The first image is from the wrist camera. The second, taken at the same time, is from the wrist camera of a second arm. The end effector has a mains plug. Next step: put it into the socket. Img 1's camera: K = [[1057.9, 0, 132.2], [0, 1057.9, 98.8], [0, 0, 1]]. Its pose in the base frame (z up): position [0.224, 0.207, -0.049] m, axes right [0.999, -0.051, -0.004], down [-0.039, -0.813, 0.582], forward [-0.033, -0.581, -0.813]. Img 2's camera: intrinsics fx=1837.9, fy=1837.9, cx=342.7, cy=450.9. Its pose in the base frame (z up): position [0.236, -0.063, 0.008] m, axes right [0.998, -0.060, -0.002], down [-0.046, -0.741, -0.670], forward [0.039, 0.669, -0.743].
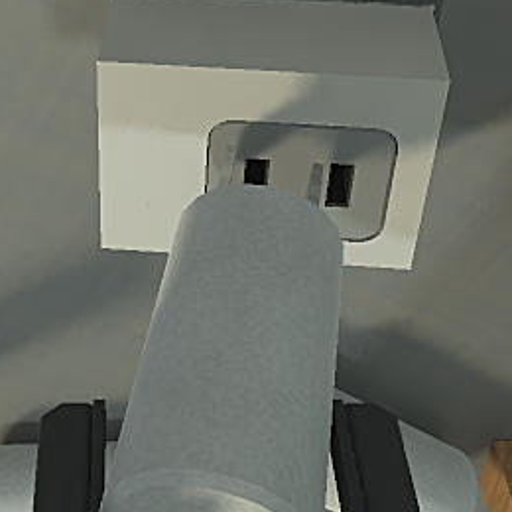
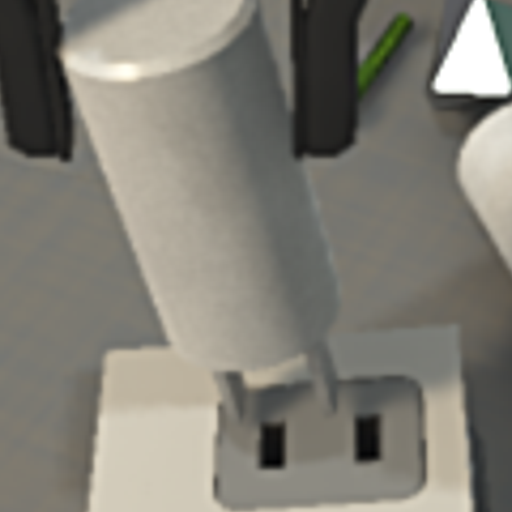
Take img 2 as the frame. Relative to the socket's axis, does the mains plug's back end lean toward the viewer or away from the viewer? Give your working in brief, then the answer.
If it were straight, the mains plug would be seen about 44° from end-on
It's seen about 46° from end-on
Its back end leans 46 - 44 = 2° away from the viewer, so its leading end points toward the viewer
=> Away
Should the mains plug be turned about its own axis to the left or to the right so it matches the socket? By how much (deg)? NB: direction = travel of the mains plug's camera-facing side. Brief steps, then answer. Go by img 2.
Across its leading end, its midline runs from (235, 410) to (337, 401)
Matched to the socket, that would run from (234, 413) to (338, 397)
So it's rolled about 5° to the left
=> Right, 5°
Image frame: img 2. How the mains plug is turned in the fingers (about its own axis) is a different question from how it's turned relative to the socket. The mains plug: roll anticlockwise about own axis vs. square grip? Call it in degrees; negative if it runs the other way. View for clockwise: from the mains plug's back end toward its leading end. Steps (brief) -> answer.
Across its leading end, its midline runs from (235, 410) to (337, 401)
Square in the fingers, that would run from (234, 414) to (338, 397)
So it's rolled about 5° clockwise
=> -5
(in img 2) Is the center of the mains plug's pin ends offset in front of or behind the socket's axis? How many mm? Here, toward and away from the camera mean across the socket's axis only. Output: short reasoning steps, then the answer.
Img 2: leading end at (286, 405), socket at (320, 441)
Img 1: leading end at (271, 169), socket at (297, 183)
Let g be the gap along the axis, d the offset away from img 2's camera, and s the offset to the right in img 2
s ≈ -3.7 mm
In img 2 it looks 5.4 mm out along the axis: 0.68 g + 0.73 d + 0.01 s = 5.4
In img 1 it looks -2.1 mm out along the axis: 0.64 g - 0.77 d = -2.1
Solving: g = 2.7 mm, d = 5.0 mm
=> Behind, 5.0 mm
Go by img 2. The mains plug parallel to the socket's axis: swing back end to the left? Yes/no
No
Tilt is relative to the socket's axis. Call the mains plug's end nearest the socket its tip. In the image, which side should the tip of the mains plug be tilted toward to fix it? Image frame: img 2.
Left
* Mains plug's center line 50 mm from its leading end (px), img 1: (224, 444)
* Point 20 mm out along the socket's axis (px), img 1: (301, 277)
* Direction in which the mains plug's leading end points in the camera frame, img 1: [0.21, -0.55, 0.81]
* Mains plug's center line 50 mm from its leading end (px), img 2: (185, 104)
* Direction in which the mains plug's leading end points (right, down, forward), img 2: [0.21, 0.67, 0.71]
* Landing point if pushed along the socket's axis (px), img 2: (288, 419)
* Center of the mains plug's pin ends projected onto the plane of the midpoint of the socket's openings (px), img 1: (271, 158)
